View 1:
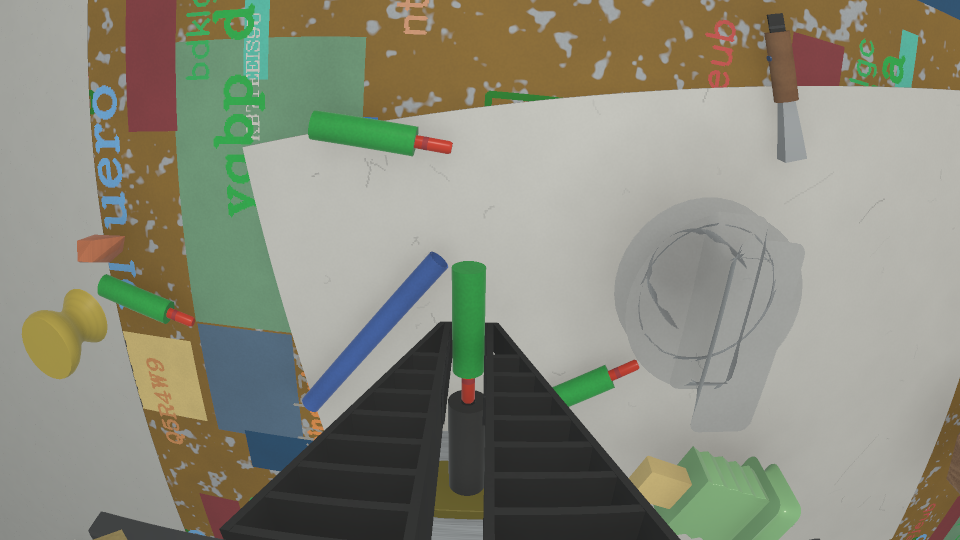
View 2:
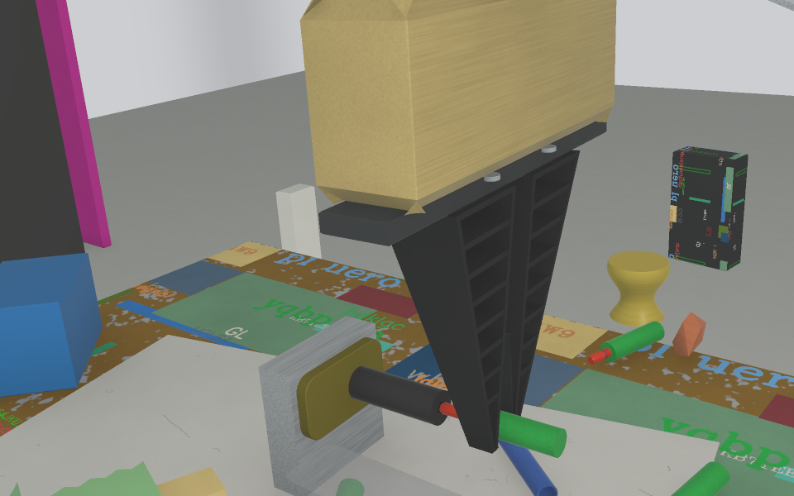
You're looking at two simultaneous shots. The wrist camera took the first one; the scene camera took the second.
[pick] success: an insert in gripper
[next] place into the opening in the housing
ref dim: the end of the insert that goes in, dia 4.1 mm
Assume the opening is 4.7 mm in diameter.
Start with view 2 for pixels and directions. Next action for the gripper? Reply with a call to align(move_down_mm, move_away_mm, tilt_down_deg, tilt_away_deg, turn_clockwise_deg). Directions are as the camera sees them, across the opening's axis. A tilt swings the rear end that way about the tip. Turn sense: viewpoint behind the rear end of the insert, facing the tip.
align(0.2, 0.2, 0, 0, 0)
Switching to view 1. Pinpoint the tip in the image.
(468, 400)
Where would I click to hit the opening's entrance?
(468, 401)
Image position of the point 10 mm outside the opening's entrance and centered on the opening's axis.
(468, 374)
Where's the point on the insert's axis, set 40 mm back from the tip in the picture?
(468, 281)
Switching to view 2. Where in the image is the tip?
(442, 407)
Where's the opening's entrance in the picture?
(441, 407)
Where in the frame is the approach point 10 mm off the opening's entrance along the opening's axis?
(465, 415)
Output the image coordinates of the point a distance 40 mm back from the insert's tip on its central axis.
(547, 439)
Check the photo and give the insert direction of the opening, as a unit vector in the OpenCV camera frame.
[-0.80, -0.15, 0.57]
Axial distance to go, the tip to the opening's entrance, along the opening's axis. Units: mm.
0.4 mm
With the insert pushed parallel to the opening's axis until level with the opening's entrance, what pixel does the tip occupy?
(441, 407)
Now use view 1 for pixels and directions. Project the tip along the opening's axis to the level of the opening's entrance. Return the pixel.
(468, 401)
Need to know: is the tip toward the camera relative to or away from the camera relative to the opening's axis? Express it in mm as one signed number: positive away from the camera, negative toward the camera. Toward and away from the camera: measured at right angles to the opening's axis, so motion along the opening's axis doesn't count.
-0.3
